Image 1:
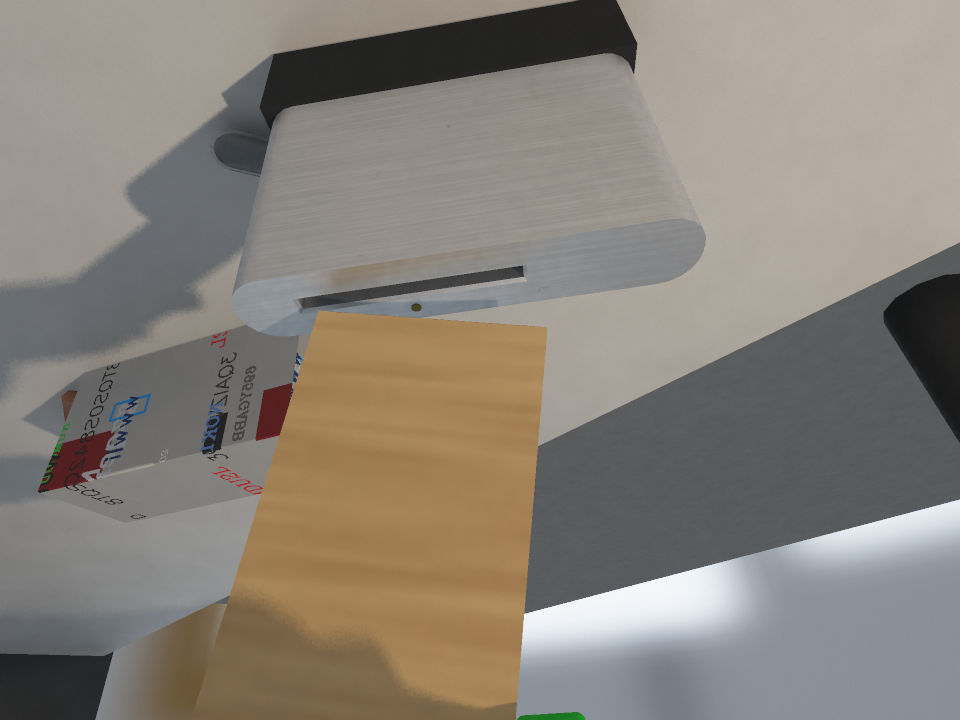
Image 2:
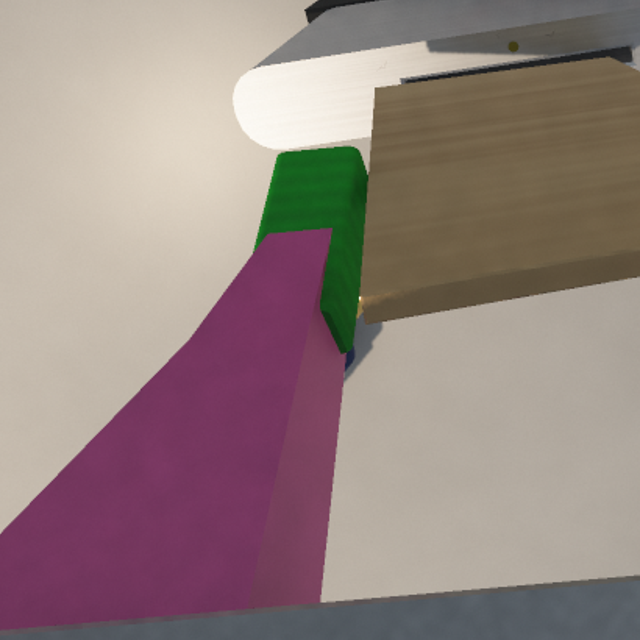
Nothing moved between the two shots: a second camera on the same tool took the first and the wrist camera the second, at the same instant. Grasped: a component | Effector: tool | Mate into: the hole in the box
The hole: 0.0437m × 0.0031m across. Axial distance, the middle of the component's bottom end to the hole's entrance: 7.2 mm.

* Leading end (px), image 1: [431, 321]
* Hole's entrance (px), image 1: [410, 290]
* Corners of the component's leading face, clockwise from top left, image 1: [318, 310], [547, 326], [547, 333], [322, 316]
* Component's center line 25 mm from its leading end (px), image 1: [405, 449]
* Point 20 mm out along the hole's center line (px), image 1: [411, 377]
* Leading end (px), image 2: [495, 78]
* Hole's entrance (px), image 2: [518, 72]
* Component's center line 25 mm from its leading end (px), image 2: [515, 101]
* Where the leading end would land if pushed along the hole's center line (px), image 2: [498, 67]
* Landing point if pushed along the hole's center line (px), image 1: [430, 292]
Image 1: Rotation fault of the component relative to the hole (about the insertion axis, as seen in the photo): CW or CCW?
CW
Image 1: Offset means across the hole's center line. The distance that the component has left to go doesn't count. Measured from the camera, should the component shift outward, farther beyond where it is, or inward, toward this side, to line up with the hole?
Inward
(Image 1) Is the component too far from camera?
Yes
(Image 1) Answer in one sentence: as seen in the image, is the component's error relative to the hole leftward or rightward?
Its error is rightward.
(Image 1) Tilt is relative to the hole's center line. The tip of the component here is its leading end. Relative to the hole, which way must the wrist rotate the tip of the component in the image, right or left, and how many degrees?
Left, 11 degrees
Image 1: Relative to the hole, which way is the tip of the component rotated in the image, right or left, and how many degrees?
Right, 11 degrees
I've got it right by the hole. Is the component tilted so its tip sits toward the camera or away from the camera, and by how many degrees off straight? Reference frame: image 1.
Tip toward the camera, 8°
